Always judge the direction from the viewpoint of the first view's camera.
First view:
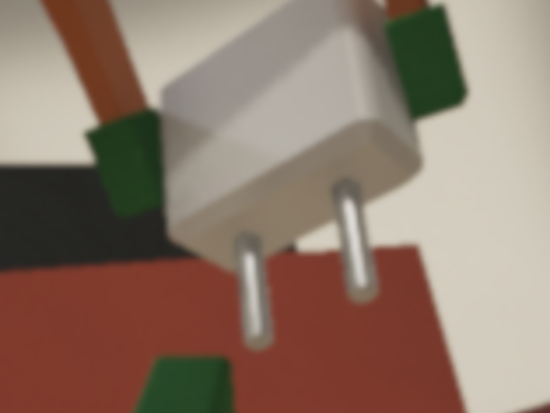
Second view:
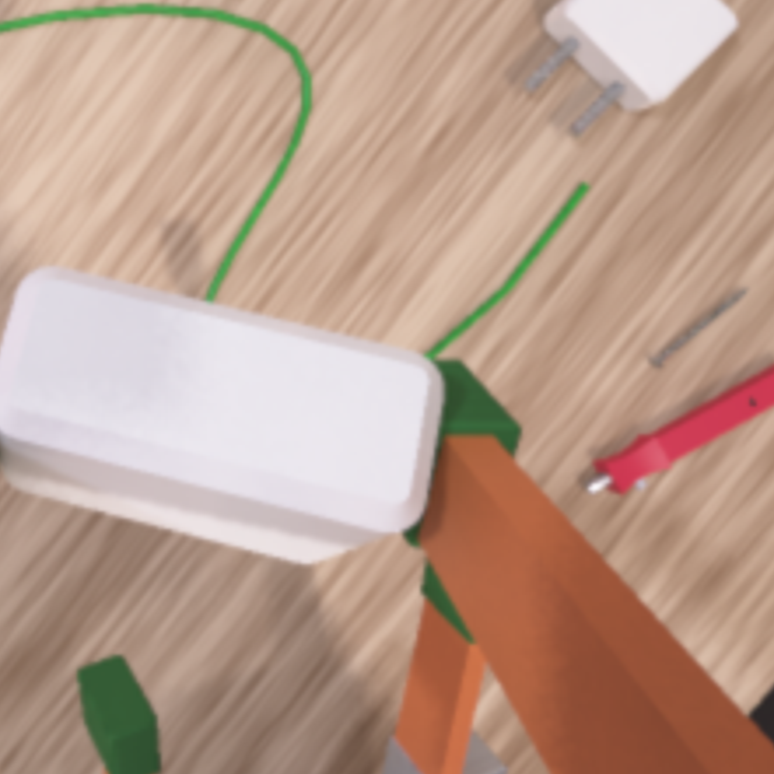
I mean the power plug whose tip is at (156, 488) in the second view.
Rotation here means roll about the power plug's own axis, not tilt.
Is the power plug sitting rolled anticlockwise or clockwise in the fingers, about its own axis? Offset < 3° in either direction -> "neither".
Anticlockwise
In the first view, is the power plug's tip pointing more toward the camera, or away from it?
Toward
